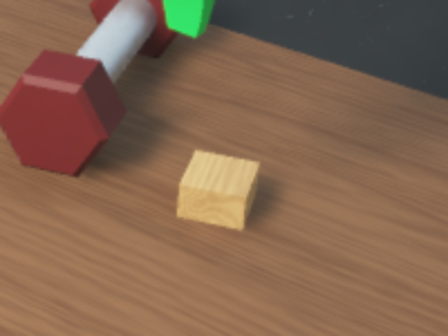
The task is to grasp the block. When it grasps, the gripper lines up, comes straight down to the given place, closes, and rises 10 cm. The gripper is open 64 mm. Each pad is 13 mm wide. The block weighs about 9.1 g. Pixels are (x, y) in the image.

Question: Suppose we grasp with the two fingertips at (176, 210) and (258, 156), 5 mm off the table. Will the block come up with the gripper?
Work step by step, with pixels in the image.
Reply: Way in: clear.
The fingers overlap it by 12 mm from their tips.
Width at the pads: 33 mm
Once gripped, the pads press on it about 10° from head-on.
Weight: about 9.1 g
Center of mass: (218, 189), 7 mm horizontally from the middle of where it's gripped
The pads can hold that.
Answer: Yes.
